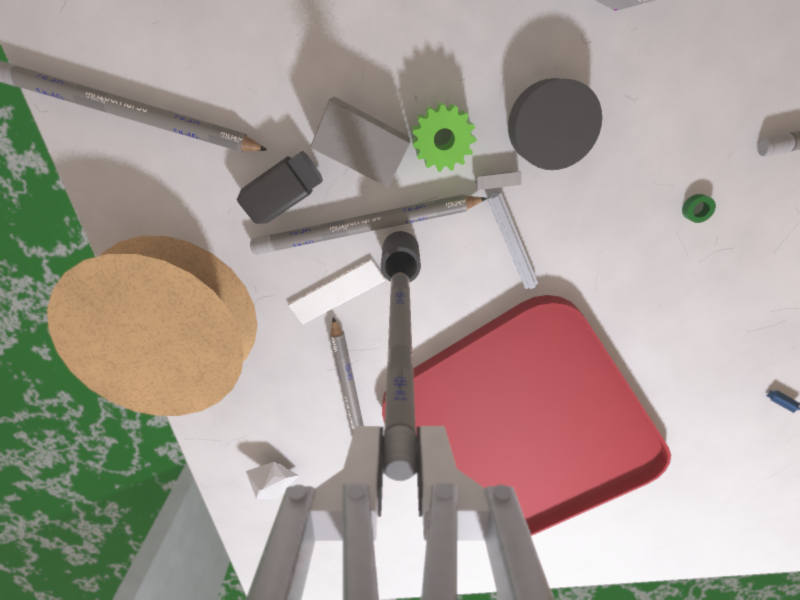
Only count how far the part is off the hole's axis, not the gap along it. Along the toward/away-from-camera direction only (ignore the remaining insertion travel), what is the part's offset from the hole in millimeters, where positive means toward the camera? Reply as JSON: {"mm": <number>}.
{"mm": -3.0}
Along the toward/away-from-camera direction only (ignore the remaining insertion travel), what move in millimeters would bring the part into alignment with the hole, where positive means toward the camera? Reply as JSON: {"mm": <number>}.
{"mm": 3.0}
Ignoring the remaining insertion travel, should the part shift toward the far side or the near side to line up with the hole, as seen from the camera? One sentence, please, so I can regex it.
It should shift toward the near side.
